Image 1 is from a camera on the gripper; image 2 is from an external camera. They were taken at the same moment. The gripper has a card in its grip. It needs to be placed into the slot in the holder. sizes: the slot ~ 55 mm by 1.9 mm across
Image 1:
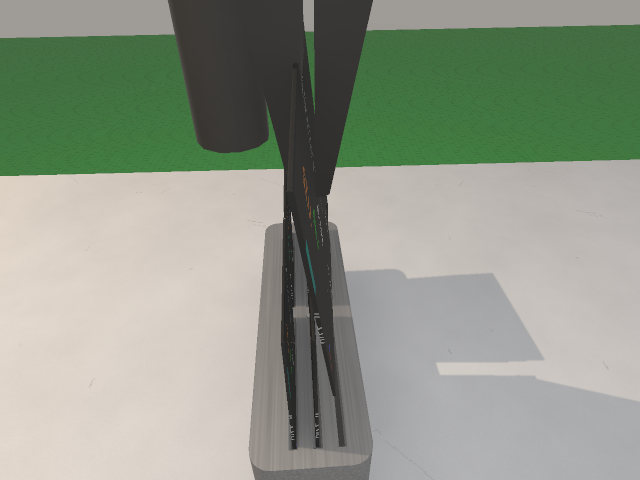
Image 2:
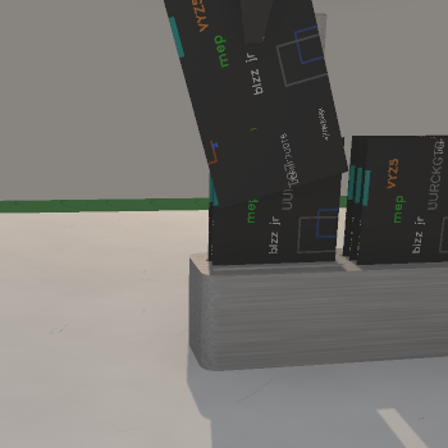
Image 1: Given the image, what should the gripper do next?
Tilt the card's top 3.9 deg right and 16.1 deg farther from the camera, pivoting on its tip. Roll it 3.6 deg counterclockwise, as seen from its top. Shift the card 1 mm right and 1 mm closer to the camera. Then push it straight in.
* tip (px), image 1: (331, 310)
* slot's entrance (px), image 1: (334, 370)
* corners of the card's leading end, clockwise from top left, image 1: (328, 247), (330, 247), (335, 391), (332, 391)
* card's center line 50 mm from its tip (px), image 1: (316, 212)
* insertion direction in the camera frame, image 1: [0.01, 0.80, 0.59]
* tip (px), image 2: (284, 190)
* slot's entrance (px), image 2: (279, 267)
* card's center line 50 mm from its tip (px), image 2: (253, 63)
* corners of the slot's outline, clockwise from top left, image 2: (215, 269), (340, 264), (342, 265), (216, 270)
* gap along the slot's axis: 31 mm
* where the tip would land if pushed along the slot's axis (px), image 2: (280, 266)
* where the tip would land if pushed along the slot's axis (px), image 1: (331, 368)
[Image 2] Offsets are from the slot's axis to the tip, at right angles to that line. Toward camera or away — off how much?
1 mm away from the camera.
